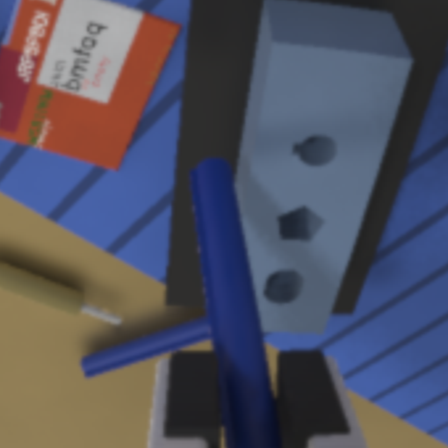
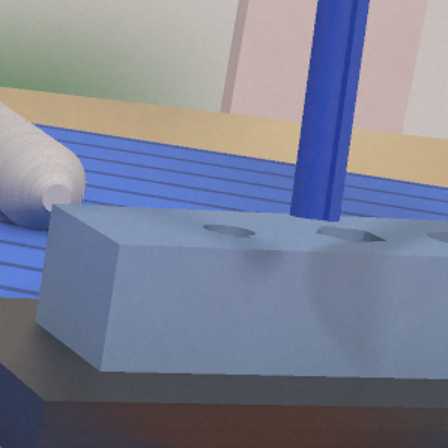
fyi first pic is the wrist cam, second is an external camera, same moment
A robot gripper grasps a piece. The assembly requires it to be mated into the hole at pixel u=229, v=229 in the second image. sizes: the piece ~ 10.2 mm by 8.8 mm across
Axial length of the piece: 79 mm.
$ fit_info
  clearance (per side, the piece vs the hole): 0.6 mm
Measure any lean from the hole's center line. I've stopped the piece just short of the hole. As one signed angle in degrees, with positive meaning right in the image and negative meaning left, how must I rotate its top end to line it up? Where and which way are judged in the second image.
2.6°

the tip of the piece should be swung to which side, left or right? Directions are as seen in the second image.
left

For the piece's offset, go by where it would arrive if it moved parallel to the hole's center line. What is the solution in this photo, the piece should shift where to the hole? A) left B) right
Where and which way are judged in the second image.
A

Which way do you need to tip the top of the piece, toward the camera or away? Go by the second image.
toward

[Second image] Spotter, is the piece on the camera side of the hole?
Yes
